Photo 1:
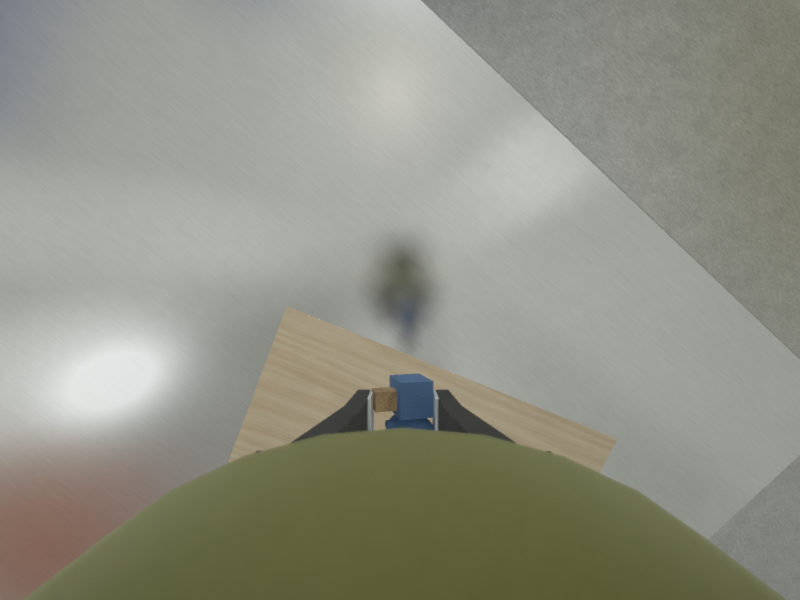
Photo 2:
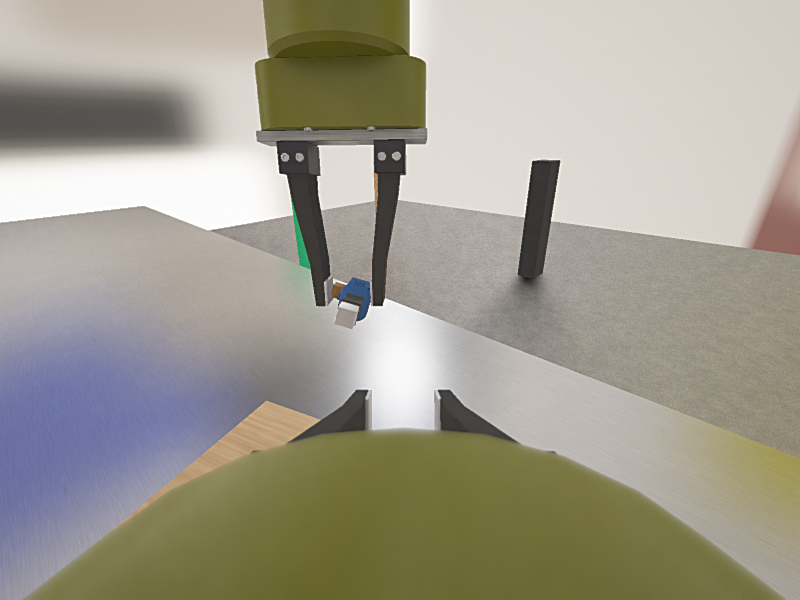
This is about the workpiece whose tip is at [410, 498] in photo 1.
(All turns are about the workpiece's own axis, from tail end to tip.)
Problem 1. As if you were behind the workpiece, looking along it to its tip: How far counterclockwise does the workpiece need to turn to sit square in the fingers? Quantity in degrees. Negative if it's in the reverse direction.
-16
